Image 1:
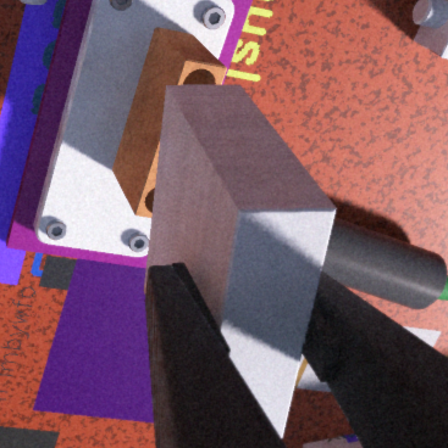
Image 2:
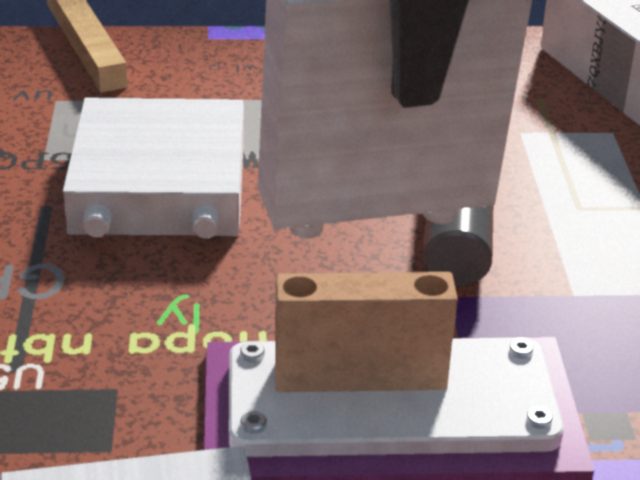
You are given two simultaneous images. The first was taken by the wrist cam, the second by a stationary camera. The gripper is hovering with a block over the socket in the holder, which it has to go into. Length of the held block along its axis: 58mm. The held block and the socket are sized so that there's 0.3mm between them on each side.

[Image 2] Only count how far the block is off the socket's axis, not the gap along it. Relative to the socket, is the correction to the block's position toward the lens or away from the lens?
Away from the lens
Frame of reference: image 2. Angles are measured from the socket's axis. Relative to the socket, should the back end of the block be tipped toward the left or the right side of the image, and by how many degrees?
Toward the left side, 2 degrees
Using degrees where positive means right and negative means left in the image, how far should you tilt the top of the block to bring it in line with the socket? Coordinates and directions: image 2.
-2°
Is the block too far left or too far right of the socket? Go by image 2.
right
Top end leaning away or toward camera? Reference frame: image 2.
toward
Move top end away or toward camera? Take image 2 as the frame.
away
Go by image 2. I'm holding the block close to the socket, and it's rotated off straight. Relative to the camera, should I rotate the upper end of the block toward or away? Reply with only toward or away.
away
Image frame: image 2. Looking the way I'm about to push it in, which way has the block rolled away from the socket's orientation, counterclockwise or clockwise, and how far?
Counterclockwise, 12°.
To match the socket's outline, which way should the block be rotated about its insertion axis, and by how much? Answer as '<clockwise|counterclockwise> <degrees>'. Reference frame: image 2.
clockwise 12
